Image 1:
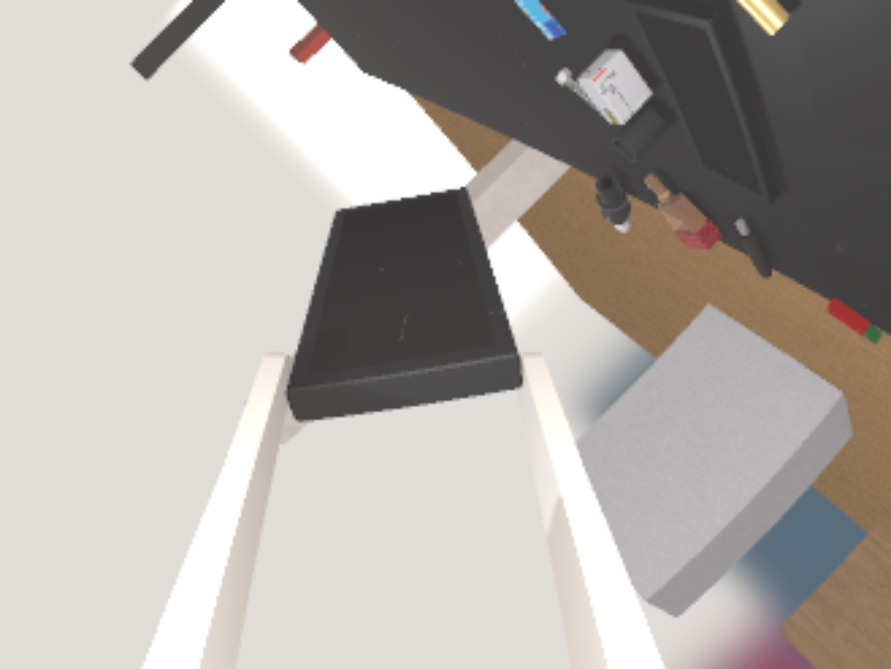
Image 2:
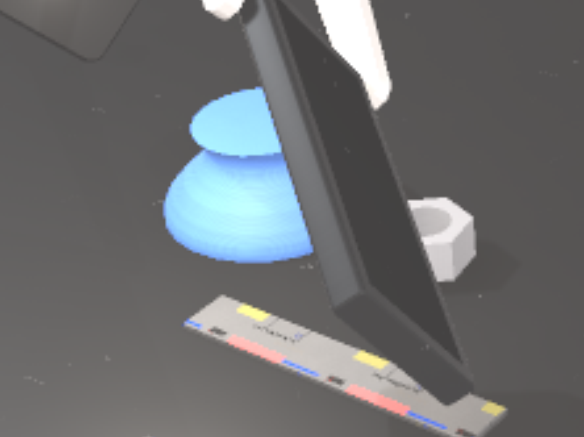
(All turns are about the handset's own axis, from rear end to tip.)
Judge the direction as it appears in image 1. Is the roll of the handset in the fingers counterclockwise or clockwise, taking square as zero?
Counterclockwise
